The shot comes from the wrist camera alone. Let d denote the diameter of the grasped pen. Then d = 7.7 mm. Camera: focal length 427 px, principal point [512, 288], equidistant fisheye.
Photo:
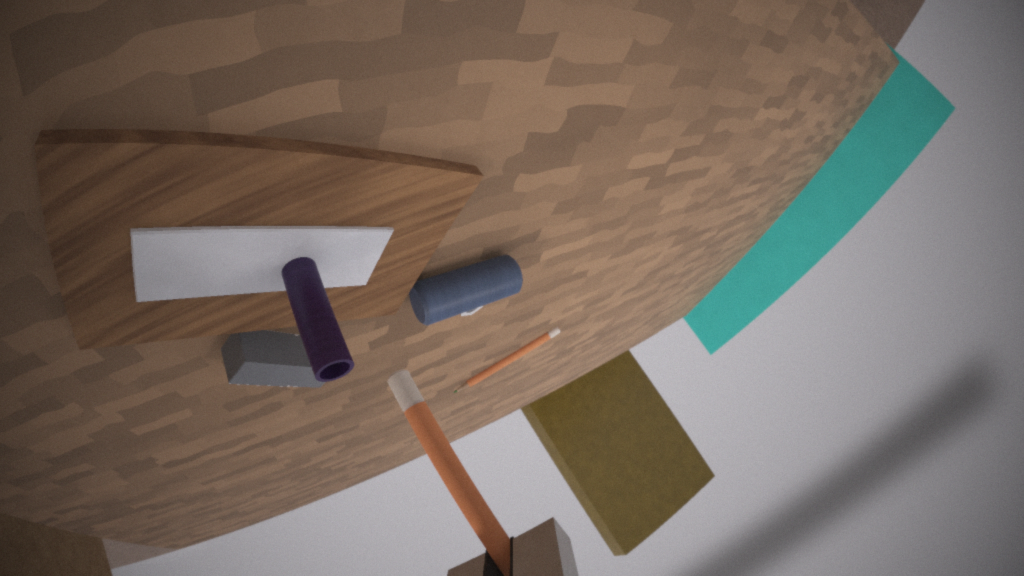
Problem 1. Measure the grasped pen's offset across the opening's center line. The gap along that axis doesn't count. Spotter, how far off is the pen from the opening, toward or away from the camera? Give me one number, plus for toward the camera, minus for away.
+8.2 mm
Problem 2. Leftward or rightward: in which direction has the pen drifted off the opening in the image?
Rightward
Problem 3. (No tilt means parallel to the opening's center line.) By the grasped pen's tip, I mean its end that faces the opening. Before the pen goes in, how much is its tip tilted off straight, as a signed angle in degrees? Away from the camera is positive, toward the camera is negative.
-2°
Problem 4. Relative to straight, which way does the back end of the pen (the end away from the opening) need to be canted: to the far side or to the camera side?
Camera side
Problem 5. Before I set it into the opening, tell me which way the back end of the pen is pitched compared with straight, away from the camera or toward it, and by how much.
Away from the camera by 2°
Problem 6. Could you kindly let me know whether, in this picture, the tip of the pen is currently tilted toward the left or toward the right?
The tip is tilted toward the left.
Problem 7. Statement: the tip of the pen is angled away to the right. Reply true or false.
false
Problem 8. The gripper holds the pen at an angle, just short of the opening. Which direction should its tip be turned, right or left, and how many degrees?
Right, 2 degrees
